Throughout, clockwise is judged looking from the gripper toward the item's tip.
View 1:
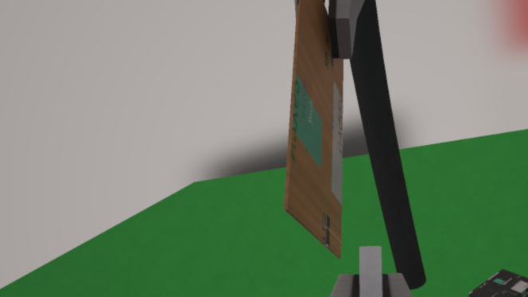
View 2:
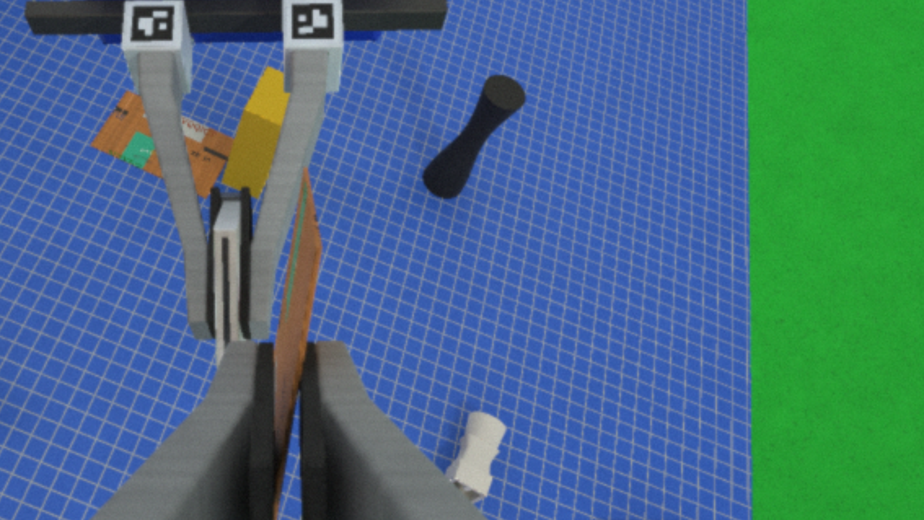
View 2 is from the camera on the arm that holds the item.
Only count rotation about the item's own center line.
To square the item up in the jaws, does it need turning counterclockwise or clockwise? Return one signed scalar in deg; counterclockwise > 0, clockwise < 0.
9.4
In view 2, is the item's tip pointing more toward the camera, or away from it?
away
